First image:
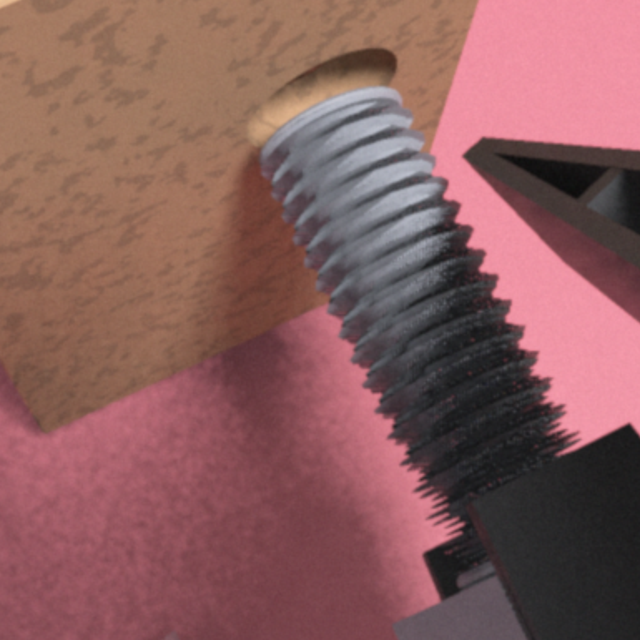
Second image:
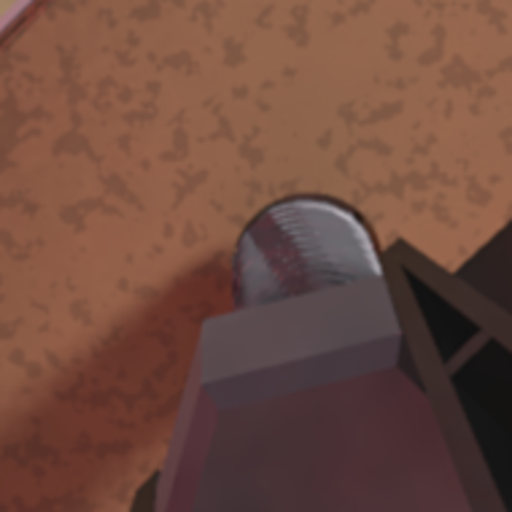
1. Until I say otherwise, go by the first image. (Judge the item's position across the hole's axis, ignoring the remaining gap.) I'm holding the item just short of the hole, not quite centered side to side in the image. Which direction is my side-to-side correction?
Rightward.

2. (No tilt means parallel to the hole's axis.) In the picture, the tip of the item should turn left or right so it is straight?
left
